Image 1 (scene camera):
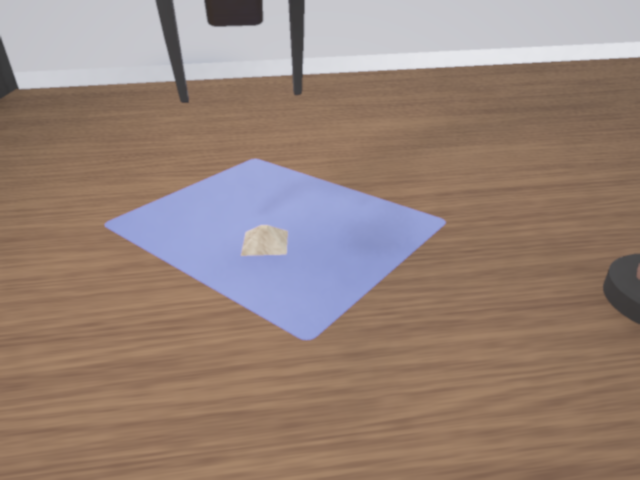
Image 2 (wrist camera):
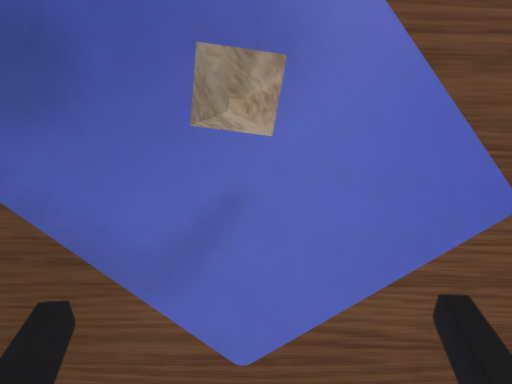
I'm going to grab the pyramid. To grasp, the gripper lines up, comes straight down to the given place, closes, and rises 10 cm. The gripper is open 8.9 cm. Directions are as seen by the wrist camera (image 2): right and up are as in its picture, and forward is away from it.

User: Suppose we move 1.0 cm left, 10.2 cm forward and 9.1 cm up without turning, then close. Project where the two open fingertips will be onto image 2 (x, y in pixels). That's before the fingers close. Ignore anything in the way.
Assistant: (139, 61) and (328, 58)

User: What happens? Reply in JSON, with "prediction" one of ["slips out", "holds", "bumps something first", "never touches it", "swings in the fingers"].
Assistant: {"prediction": "never touches it"}

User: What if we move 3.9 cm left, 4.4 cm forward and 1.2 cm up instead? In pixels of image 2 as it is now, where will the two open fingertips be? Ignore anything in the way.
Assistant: (12, 240) and (271, 236)

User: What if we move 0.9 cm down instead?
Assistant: (72, 346) and (435, 340)

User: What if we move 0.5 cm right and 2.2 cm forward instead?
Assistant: (119, 291) and (422, 286)
